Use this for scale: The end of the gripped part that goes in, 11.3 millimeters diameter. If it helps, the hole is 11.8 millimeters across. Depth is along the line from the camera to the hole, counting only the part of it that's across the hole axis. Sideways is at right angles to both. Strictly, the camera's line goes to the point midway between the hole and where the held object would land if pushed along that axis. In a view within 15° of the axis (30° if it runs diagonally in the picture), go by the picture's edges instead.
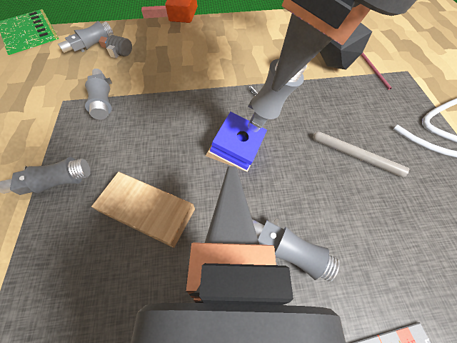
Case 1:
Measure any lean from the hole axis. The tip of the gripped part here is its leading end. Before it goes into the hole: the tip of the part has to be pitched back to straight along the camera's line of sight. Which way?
Away from the lens
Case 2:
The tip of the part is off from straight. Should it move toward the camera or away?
away
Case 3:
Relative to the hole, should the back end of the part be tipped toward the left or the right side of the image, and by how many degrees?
Toward the left side, 3 degrees
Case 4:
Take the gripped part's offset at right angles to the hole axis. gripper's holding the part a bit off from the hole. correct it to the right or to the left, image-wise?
to the left
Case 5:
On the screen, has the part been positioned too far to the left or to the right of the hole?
It has been positioned too far to the right.
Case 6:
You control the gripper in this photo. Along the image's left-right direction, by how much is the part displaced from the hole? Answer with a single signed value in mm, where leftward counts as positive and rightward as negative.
-4.7 mm
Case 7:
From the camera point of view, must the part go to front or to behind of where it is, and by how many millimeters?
To front, 3.9 mm
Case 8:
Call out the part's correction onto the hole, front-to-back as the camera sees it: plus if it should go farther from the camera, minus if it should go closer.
-3.9 mm
